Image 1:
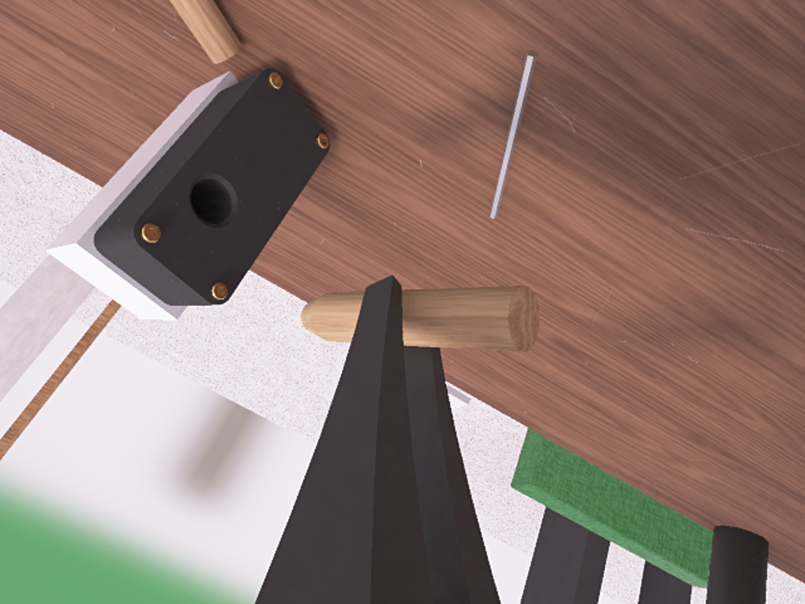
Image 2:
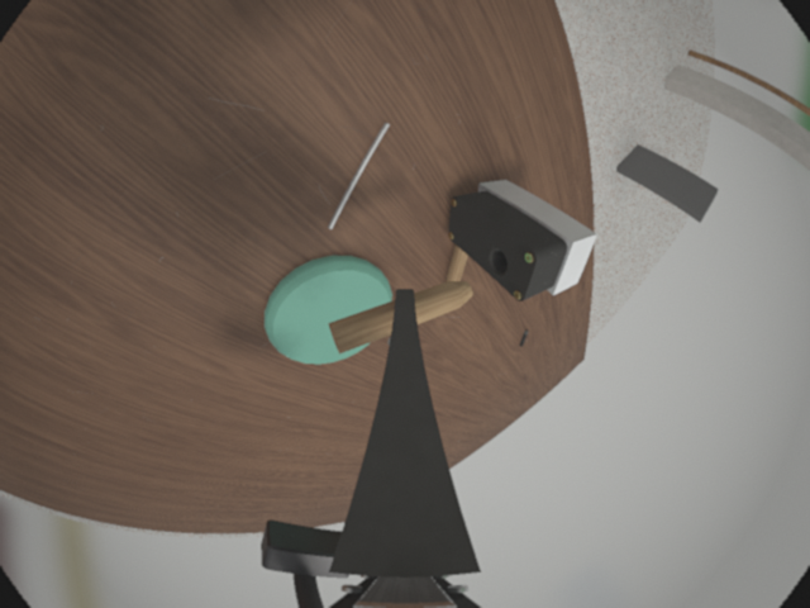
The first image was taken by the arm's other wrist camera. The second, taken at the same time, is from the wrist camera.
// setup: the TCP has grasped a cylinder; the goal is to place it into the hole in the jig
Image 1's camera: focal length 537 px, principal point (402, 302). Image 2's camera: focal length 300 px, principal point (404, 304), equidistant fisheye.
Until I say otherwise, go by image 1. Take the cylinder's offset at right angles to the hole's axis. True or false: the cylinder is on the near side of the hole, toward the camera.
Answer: True

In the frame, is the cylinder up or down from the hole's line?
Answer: It's down from the line in the frame.
